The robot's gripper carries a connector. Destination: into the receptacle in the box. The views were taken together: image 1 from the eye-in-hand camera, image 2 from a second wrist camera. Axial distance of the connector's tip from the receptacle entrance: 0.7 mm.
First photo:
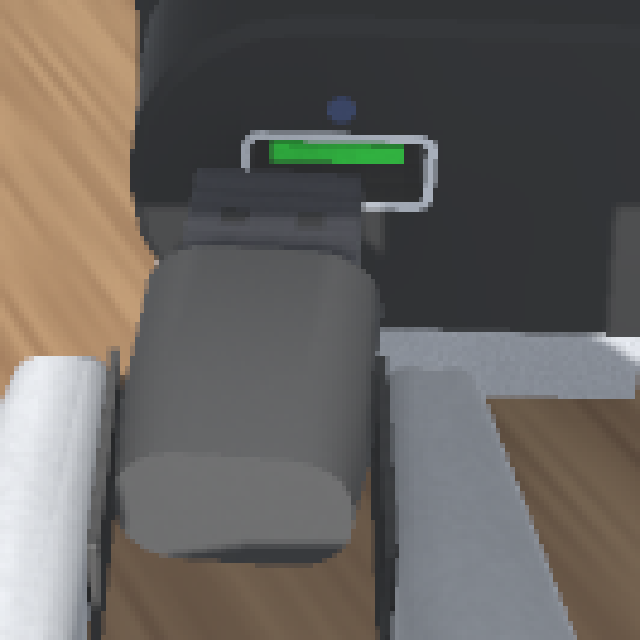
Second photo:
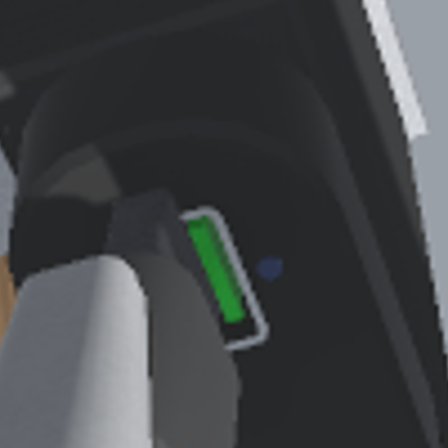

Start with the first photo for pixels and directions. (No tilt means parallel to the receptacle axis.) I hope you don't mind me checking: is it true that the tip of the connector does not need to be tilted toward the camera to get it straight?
Yes
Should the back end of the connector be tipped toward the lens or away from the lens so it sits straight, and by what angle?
Toward the lens, 2.8°
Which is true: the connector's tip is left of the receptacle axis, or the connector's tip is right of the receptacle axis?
left
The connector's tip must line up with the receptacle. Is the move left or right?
right
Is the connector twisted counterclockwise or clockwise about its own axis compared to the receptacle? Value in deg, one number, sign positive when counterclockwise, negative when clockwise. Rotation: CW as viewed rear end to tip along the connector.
1.8
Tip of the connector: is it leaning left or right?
Right.
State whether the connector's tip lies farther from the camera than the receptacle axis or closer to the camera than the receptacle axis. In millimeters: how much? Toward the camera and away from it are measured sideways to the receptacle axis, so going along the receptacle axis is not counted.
farther, 1.5 mm
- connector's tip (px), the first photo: [280, 194]
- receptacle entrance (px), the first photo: [338, 171]
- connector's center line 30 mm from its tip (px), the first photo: [235, 493]
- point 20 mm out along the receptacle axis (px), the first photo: [343, 345]
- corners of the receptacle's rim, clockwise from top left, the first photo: [251, 138], [428, 143], [423, 203], [249, 198]
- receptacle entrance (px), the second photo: [205, 284]
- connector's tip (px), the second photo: [168, 255]
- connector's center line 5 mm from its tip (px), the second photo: [163, 289]
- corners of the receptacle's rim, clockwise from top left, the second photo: [148, 231], [210, 213], [261, 334], [201, 351]
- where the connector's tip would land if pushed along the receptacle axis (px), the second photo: [169, 249]
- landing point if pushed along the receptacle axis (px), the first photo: [280, 188]
